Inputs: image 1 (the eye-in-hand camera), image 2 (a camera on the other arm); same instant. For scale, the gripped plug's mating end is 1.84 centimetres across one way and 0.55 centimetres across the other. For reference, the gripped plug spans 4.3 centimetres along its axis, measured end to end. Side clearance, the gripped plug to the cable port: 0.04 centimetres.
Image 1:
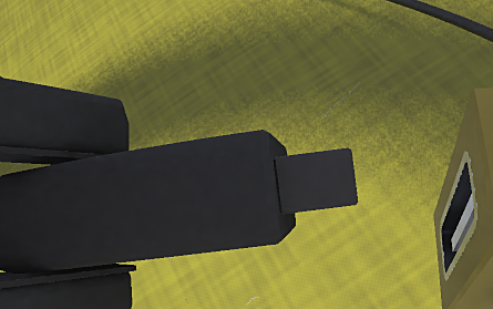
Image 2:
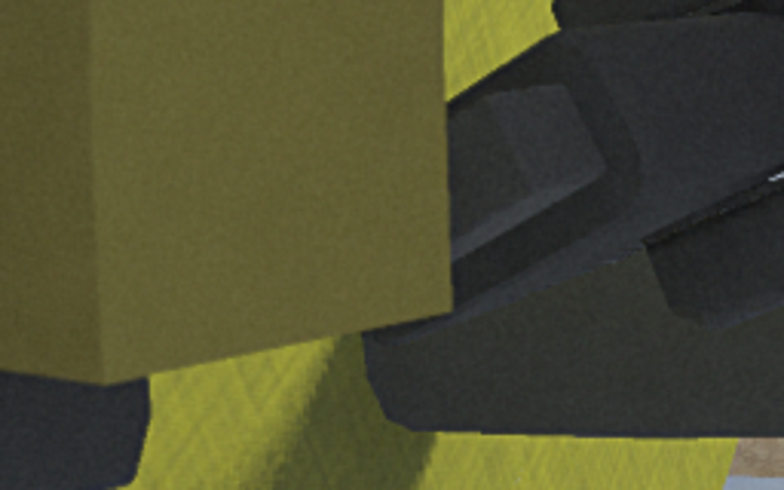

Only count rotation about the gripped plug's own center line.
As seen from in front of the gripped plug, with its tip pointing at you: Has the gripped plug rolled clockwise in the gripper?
No

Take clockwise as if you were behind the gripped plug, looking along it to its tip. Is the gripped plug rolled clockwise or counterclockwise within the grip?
Clockwise
